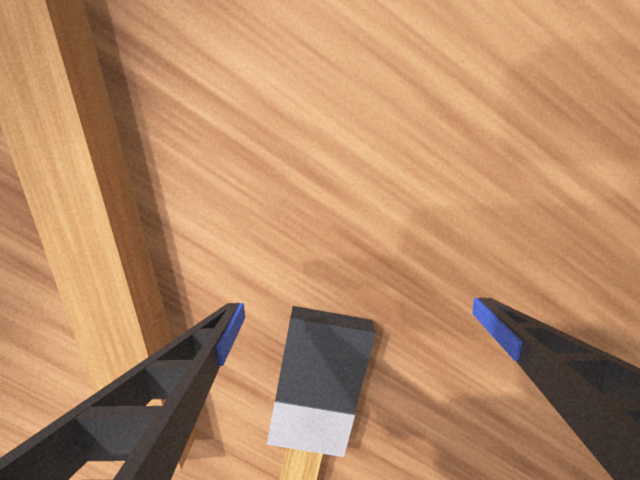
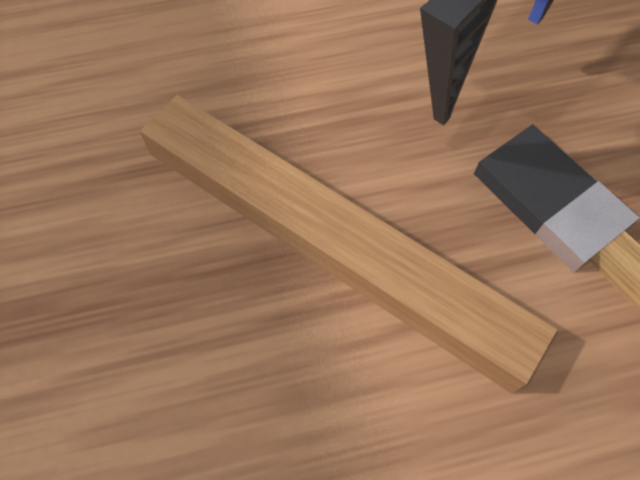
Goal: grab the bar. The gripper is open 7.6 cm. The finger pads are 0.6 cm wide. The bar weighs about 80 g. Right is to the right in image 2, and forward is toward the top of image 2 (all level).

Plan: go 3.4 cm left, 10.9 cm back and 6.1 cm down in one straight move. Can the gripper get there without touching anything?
No.
